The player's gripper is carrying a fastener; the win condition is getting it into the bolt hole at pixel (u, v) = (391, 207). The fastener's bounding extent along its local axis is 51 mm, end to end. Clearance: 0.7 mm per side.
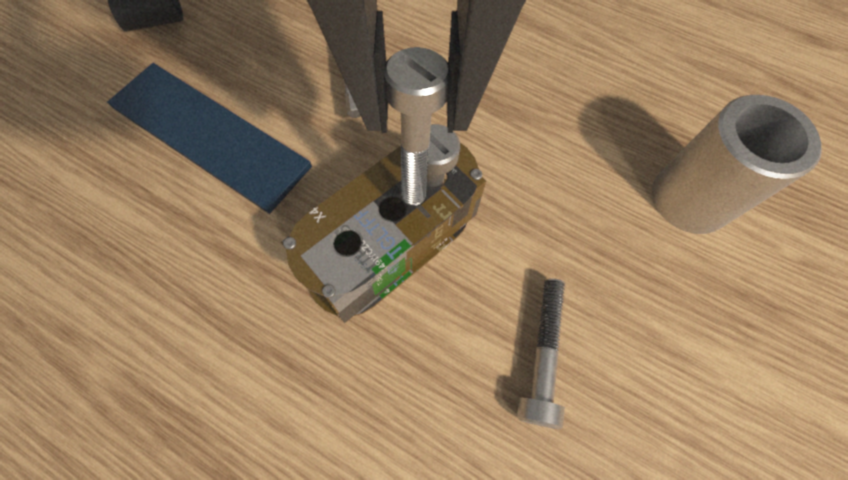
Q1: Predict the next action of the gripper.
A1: Tilt the fastener's tail end 6° toward the camera, pivoting on its bottom. Move the fastener 7.5 mm left and 1.5 mm away from the camera. Then guide it straight in.
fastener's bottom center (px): x=413, y=195
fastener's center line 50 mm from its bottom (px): x=417, y=73
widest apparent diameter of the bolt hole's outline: 27 px
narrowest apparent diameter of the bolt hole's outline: 24 px
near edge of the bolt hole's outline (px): x=392, y=219
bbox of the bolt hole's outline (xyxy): [378, 195, 405, 219]
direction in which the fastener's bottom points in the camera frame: [-0.03, 0.48, 0.88]
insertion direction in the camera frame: [-0.01, 0.38, 0.92]
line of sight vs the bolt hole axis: 26°
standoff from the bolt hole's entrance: 11.0 mm
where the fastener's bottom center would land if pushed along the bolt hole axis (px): x=413, y=210
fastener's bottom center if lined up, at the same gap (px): x=390, y=192
